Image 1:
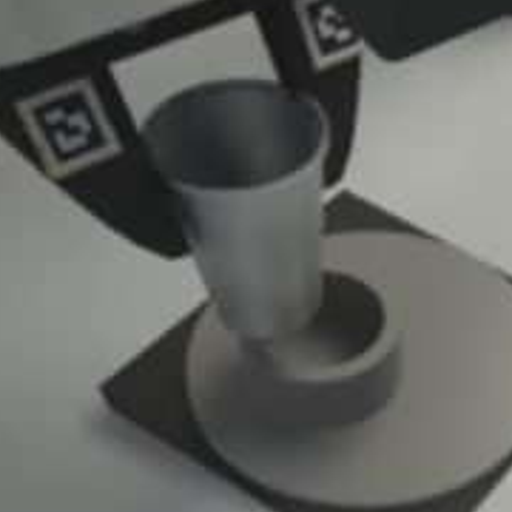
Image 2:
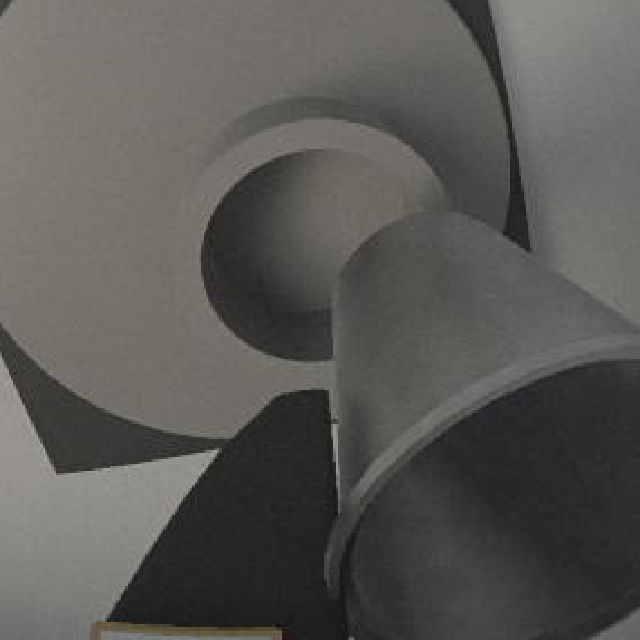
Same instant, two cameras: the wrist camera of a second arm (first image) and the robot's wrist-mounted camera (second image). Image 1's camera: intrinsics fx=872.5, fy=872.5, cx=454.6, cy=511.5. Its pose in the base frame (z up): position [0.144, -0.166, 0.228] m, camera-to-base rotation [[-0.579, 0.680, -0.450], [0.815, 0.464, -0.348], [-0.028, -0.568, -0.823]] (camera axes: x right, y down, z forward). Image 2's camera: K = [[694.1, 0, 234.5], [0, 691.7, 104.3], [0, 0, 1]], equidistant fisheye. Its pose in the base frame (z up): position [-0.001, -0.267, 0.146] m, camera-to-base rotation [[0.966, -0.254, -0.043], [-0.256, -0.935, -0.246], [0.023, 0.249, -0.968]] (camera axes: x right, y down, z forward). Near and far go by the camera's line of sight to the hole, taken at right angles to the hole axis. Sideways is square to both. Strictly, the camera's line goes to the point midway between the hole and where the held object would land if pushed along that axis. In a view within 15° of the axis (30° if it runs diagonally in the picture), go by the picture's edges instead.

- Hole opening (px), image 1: (318, 317)
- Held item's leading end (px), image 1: (267, 299)
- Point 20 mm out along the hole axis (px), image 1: (312, 270)
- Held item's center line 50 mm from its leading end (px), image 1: (238, 150)
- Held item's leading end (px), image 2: (427, 302)
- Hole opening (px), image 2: (318, 262)
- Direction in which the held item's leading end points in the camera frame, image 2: [0.00, -0.18, 0.98]
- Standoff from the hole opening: 17.3 mm
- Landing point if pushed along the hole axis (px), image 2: (403, 262)
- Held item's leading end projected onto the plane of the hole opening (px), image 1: (275, 339)
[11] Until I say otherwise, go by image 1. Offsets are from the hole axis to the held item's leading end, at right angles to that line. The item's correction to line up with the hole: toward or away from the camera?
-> Away
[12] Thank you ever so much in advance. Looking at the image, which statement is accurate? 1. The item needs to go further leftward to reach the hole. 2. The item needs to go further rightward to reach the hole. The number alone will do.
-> 2
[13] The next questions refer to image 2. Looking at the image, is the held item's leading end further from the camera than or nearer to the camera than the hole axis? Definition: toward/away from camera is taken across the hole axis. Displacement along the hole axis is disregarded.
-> Further
